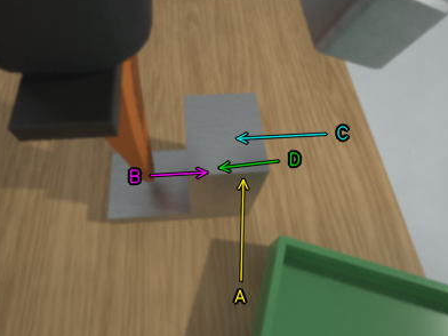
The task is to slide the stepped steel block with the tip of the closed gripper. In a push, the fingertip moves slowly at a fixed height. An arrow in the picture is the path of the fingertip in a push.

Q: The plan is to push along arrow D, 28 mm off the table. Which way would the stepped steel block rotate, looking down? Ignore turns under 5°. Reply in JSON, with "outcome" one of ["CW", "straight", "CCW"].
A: {"outcome": "straight"}
